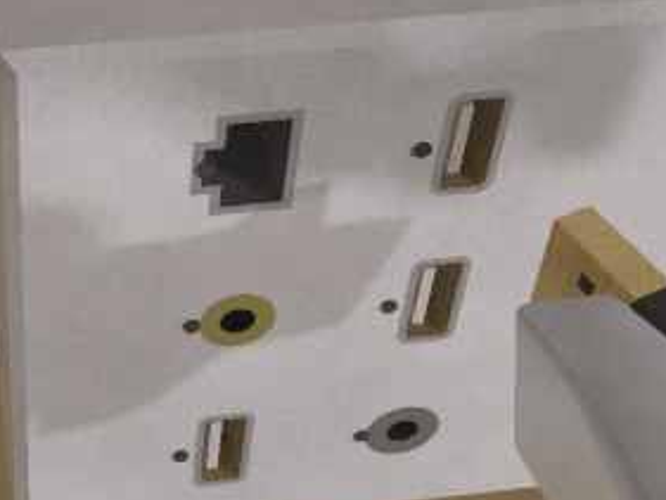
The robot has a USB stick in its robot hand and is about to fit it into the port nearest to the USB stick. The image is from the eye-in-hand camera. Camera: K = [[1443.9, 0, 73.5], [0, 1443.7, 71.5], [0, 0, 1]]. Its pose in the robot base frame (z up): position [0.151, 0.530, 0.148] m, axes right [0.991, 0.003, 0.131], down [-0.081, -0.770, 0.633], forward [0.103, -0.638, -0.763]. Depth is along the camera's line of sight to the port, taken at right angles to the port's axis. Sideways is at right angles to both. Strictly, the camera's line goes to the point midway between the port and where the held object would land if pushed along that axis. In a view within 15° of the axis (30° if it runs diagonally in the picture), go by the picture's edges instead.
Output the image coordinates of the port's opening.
(471, 144)
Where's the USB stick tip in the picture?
(558, 255)
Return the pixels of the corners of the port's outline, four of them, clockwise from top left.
(457, 101), (506, 96), (483, 185), (437, 189)
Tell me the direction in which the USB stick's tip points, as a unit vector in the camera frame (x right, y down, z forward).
[-0.42, -0.58, 0.70]
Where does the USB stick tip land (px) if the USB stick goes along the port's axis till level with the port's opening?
(487, 122)
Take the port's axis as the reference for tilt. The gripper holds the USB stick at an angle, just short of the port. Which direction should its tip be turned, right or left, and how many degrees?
Right, 15.2 degrees
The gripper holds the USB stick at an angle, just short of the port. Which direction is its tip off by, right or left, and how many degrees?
Left, 15.2 degrees
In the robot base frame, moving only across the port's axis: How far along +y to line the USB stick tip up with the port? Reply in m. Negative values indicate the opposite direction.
-0.0030
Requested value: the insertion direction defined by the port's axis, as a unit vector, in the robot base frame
[0.00, 0.00, -1.00]
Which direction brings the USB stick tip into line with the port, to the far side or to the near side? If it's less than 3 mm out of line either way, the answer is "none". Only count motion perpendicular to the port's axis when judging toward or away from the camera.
none
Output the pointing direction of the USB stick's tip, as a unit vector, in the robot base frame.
[-0.30, 0.00, -0.95]
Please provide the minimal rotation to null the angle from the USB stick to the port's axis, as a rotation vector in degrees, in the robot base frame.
[0, -17, 0]
